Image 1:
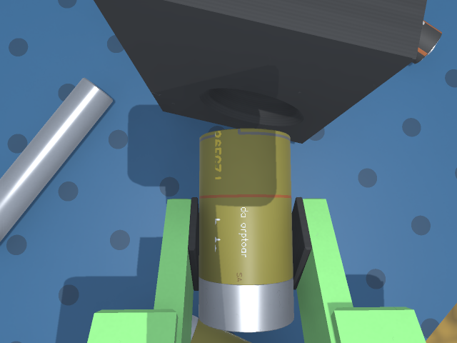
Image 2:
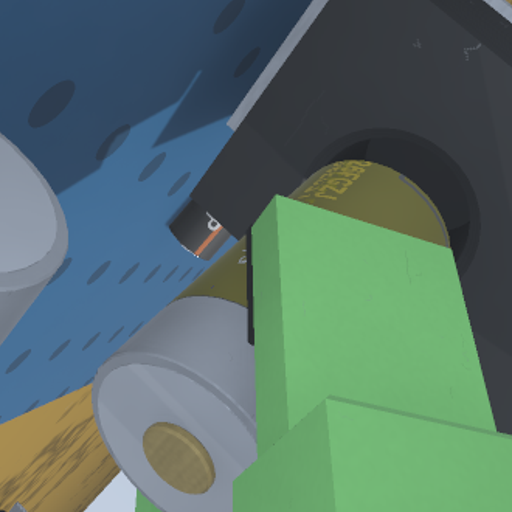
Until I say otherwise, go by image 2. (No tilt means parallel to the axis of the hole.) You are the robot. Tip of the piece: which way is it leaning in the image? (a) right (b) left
a
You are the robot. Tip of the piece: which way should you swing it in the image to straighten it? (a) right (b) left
b
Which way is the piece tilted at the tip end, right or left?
Right
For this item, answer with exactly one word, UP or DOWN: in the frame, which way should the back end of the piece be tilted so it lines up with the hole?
UP
